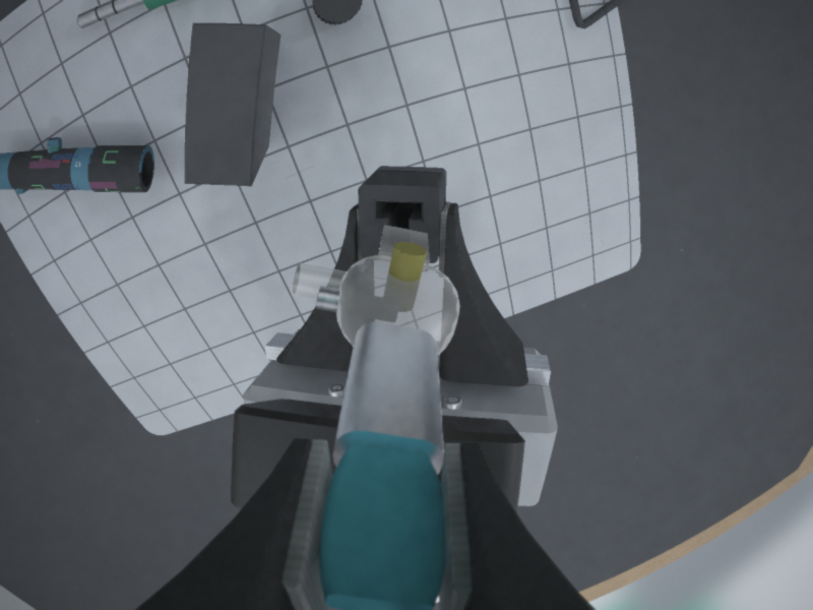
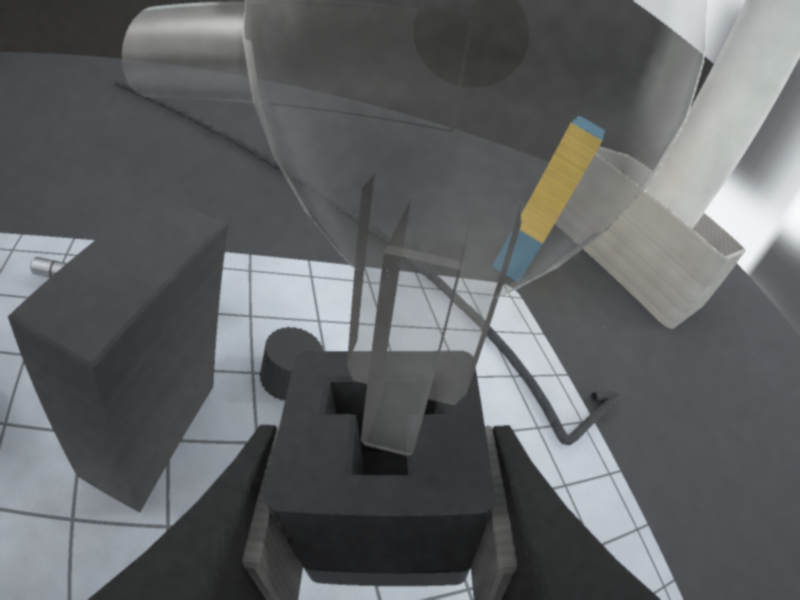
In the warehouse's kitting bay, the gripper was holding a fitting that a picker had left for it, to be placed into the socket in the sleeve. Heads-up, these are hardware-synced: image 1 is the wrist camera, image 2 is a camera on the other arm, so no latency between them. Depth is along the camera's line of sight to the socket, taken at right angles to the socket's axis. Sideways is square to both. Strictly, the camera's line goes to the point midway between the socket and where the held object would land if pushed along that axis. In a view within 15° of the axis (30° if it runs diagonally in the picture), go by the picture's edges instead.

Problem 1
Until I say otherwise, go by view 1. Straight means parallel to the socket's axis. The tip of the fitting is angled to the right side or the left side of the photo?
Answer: It is angled to the left side.
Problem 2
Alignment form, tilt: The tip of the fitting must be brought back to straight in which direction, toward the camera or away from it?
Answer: The tip must be brought back 3.7° toward the camera.
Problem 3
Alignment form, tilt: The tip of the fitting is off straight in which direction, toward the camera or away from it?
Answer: The tip is off straight by 3.7° away from the camera.
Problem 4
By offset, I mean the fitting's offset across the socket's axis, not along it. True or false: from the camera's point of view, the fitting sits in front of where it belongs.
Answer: False
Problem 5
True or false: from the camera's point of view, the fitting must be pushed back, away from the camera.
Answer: False
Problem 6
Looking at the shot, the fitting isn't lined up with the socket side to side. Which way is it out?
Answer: Right
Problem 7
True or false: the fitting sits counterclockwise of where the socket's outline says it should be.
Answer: False.
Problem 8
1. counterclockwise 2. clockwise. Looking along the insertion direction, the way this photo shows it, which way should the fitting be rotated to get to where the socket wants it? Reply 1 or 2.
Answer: 1
